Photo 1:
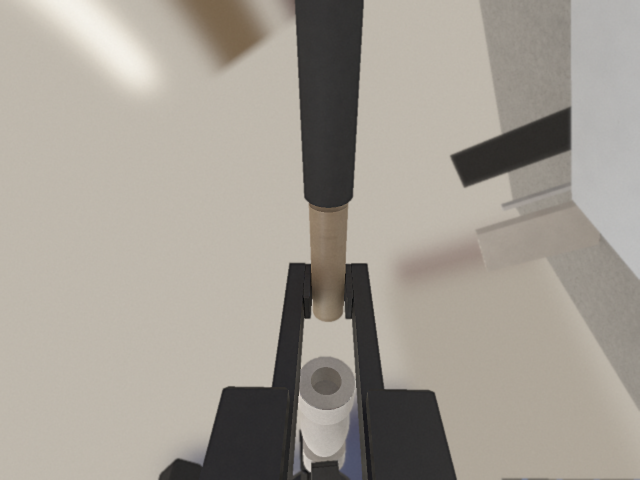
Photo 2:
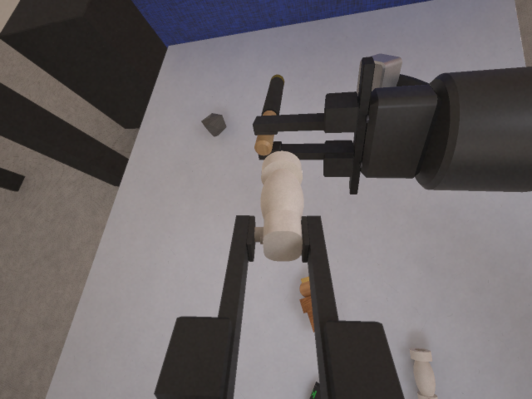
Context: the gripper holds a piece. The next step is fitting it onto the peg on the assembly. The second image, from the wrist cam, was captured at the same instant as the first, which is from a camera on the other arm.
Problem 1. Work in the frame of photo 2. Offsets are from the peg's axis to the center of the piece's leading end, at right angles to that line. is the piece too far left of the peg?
no

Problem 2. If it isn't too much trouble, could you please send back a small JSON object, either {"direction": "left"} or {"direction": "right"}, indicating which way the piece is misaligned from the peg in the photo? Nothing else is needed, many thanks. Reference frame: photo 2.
{"direction": "right"}

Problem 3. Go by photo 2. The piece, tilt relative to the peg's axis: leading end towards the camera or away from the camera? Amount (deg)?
Away, 2°

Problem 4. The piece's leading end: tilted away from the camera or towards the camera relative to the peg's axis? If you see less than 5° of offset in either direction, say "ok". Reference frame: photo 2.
ok

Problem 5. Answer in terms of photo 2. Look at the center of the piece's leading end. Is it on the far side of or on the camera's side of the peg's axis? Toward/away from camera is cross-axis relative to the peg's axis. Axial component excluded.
Camera's side

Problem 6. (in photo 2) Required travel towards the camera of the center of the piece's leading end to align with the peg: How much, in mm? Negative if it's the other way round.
-4
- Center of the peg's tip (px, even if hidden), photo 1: [328, 313]
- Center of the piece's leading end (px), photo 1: [326, 380]
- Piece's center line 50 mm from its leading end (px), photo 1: [324, 442]
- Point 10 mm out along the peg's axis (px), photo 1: [327, 329]
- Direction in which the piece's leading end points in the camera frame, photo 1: [0.01, -0.86, -0.51]
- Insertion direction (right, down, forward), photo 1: [-0.01, -0.82, -0.57]
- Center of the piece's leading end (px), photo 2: [281, 168]
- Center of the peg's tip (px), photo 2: [262, 149]
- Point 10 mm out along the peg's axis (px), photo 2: [261, 157]
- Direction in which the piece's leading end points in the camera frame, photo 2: [0.04, -0.66, 0.75]
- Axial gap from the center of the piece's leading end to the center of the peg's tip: 24 mm
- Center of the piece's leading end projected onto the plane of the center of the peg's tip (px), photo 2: [283, 147]
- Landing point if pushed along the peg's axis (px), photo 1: [326, 344]

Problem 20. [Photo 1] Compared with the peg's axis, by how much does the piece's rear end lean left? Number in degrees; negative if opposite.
1
